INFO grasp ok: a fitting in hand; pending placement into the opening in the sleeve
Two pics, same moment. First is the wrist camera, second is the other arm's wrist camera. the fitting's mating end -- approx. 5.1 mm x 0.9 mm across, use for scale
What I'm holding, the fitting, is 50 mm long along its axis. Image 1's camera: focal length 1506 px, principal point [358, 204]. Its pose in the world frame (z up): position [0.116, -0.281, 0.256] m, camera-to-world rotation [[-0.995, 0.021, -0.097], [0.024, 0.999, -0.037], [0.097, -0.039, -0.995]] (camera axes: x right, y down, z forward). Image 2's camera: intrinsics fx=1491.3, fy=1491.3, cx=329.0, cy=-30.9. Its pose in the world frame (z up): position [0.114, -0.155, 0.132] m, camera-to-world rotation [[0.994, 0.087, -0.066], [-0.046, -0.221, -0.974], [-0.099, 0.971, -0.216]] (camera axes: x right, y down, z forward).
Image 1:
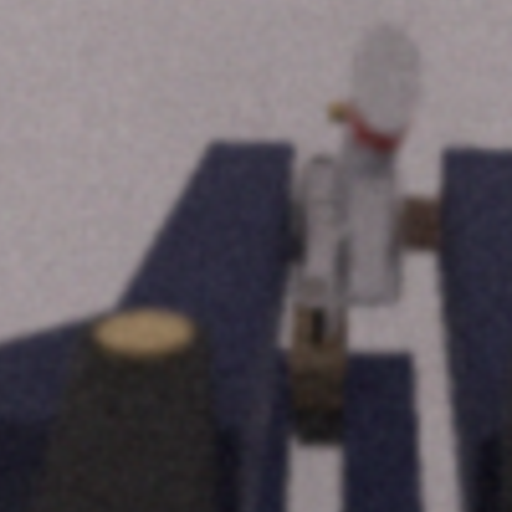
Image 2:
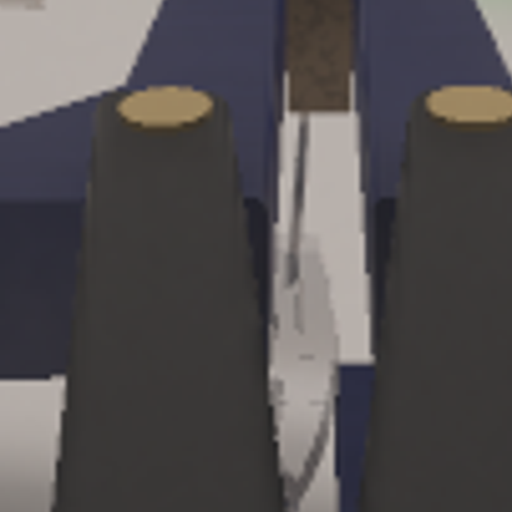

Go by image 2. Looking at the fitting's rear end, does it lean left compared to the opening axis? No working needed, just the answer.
yes
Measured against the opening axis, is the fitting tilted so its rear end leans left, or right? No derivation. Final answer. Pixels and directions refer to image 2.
left
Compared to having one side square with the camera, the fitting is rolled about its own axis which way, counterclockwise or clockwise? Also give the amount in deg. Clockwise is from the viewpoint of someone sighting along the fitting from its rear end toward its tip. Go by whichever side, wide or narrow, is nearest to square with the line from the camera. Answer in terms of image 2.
Unclear from this view: somewhere between 16° clockwise and 23° counterclockwise. A closer look or another angle would help.
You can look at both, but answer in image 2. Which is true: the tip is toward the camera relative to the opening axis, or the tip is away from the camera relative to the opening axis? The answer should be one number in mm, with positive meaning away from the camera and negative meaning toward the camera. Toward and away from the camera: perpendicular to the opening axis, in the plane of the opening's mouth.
0
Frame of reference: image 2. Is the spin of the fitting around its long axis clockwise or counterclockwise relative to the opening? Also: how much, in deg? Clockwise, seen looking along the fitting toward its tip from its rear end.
0°
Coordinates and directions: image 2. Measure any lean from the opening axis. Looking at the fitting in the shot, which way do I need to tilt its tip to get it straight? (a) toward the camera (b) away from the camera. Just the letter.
a
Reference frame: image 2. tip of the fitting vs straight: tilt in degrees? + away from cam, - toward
+7°
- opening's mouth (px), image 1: [318, 319]
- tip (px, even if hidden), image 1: [330, 312]
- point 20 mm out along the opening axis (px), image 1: [312, 218]
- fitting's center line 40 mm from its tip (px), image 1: [371, 141]
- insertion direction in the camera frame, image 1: [0.00, 0.48, 0.88]
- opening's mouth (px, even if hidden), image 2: [319, 97]
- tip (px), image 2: [304, 118]
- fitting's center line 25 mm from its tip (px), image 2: [280, 412]
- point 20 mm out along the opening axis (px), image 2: [320, 322]
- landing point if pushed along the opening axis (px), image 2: [304, 97]
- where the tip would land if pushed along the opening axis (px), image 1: [331, 320]
